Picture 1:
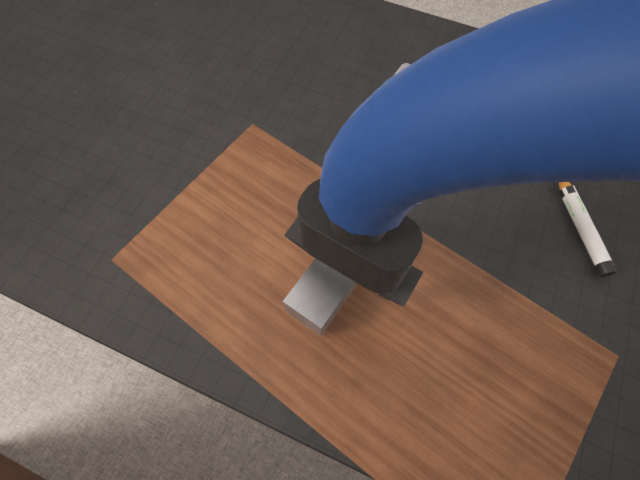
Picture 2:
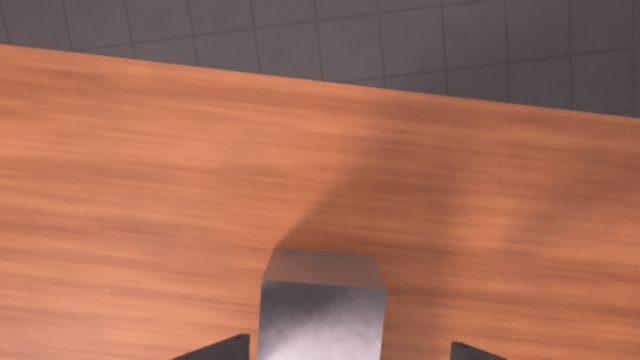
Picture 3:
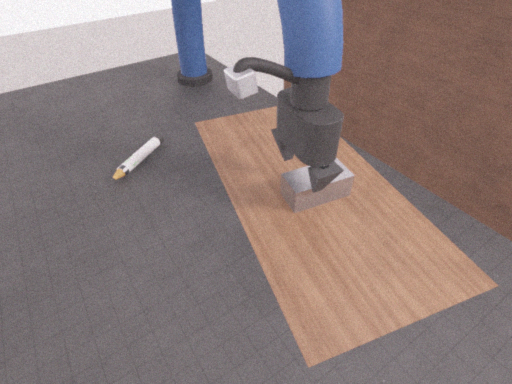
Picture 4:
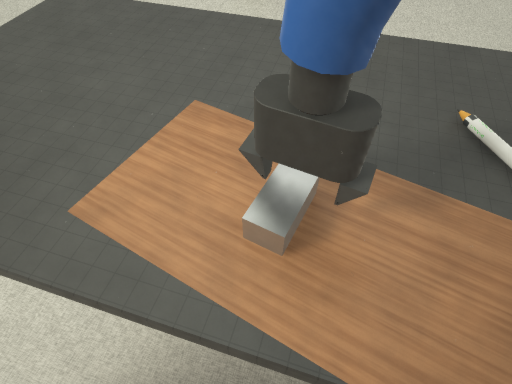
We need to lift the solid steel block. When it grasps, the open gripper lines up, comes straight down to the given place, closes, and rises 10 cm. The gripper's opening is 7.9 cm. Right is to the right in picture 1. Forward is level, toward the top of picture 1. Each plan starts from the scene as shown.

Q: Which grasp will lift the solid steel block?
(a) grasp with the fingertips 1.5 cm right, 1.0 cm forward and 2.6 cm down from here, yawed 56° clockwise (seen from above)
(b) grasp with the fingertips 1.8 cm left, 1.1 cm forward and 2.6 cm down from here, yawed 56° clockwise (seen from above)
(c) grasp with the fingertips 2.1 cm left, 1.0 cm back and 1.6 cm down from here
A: (c)

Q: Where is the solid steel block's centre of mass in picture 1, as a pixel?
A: (328, 283)

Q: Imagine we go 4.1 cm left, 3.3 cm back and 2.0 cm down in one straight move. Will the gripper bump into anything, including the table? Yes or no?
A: No
